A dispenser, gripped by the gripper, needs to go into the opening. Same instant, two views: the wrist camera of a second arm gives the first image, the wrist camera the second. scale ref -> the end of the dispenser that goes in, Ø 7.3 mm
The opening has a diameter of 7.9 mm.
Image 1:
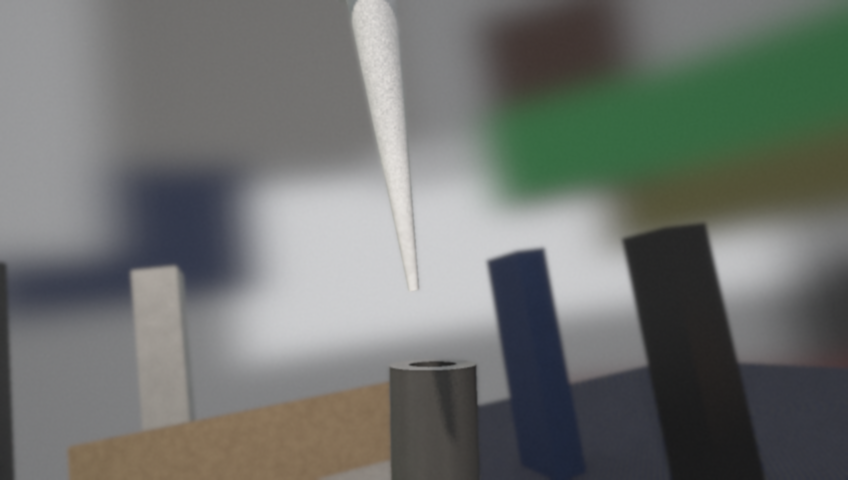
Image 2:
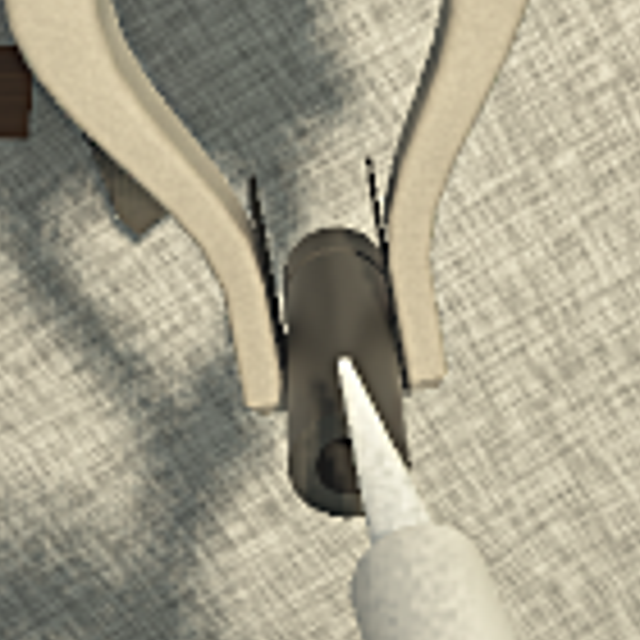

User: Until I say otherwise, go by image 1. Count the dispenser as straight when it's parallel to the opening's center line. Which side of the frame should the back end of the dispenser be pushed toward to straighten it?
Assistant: Right
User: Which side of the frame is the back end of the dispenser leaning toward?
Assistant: Left
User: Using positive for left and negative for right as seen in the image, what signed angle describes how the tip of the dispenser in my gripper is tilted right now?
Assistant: -7°
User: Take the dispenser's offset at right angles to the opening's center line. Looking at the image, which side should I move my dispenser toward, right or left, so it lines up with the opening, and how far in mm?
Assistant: Right, 2.4 mm
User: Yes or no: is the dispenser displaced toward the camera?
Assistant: Yes
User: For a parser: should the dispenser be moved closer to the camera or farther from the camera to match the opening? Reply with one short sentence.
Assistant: It should be moved farther from the camera.
